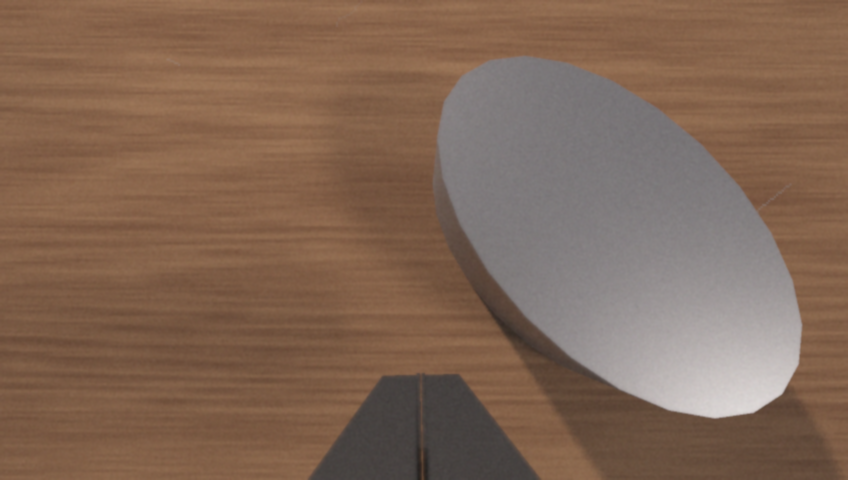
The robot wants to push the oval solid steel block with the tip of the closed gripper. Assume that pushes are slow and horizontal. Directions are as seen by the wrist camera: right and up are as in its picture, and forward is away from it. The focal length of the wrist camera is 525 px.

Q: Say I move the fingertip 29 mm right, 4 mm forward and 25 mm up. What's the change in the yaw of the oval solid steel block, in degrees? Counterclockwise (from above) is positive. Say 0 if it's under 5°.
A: 0

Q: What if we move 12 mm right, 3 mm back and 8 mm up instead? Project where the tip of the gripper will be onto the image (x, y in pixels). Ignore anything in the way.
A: [485, 354]

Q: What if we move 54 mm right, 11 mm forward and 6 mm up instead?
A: [676, 345]

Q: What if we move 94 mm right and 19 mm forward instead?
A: [836, 366]
